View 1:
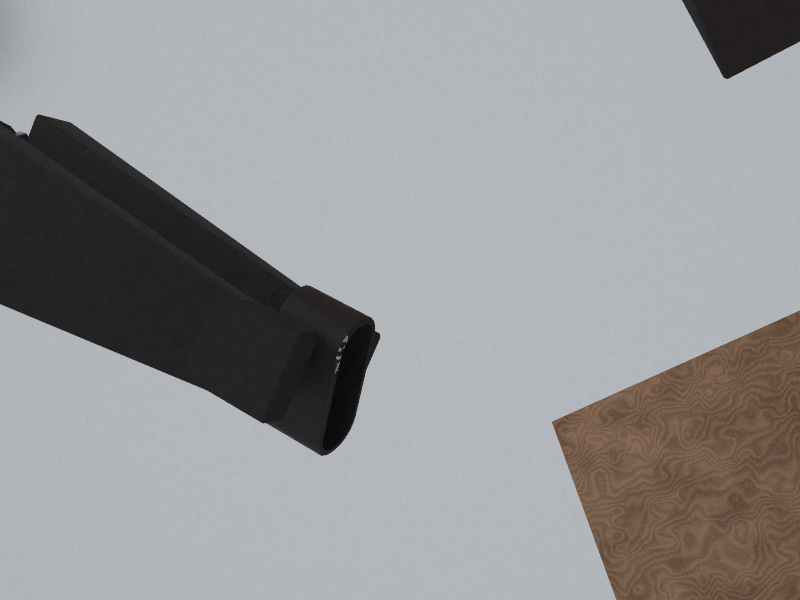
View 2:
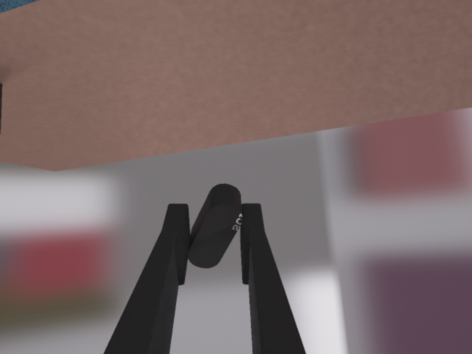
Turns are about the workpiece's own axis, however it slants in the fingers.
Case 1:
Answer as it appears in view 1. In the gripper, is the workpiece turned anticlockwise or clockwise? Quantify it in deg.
Anticlockwise, 24 degrees
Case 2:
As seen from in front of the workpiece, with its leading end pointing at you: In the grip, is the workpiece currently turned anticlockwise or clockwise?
Anticlockwise
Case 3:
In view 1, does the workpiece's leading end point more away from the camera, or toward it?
Toward
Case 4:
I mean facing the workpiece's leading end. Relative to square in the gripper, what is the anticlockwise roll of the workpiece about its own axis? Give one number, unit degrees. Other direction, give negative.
24
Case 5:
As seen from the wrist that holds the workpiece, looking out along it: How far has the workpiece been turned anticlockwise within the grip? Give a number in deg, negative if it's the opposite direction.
-24
